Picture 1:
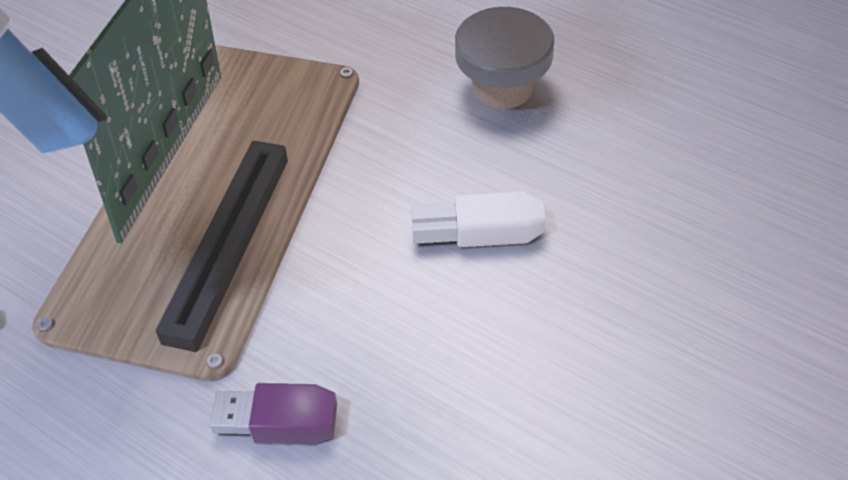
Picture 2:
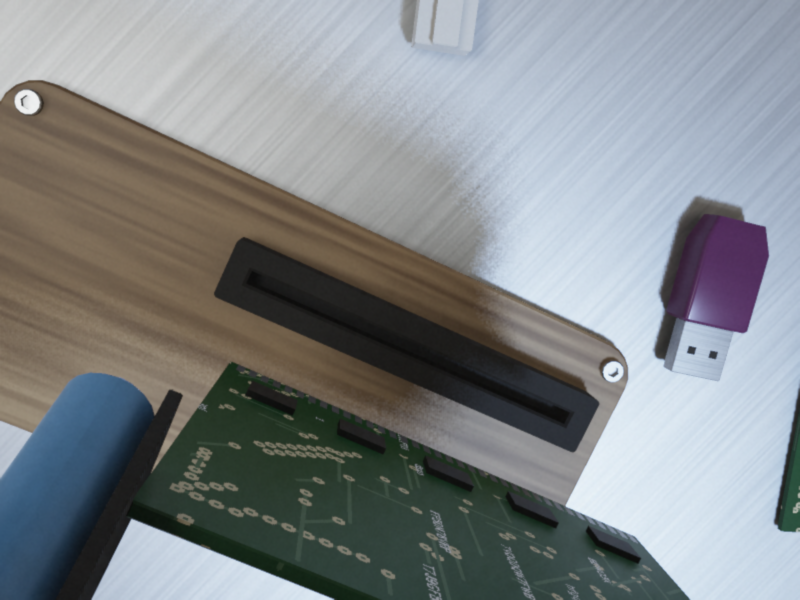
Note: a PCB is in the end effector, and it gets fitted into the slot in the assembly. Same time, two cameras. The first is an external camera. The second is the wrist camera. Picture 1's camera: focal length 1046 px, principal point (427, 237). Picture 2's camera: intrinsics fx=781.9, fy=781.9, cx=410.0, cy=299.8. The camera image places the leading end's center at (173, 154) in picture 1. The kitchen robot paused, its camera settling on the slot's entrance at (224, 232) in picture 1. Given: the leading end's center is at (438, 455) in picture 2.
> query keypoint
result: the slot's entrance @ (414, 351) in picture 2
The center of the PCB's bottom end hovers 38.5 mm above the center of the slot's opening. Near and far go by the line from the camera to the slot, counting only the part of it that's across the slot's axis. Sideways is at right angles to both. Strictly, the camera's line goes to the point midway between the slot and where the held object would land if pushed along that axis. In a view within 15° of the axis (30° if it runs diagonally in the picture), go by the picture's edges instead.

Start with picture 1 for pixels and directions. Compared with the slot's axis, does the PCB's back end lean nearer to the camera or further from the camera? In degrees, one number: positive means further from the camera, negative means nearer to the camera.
1
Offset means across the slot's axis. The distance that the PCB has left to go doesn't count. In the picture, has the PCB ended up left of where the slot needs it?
Yes
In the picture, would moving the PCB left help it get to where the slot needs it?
No
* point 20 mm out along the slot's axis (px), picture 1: (213, 192)
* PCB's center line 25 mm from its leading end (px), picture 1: (157, 91)
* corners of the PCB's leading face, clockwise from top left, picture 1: (215, 80), (219, 81), (124, 240), (119, 239)
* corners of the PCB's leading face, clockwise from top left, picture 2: (239, 364), (626, 532), (622, 540), (235, 373)
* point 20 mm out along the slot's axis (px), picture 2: (427, 374)
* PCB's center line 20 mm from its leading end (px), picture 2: (455, 502)
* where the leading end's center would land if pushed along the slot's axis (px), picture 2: (411, 391)
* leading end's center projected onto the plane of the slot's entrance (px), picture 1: (198, 235)
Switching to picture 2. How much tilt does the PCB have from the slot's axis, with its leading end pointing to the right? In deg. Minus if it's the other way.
1
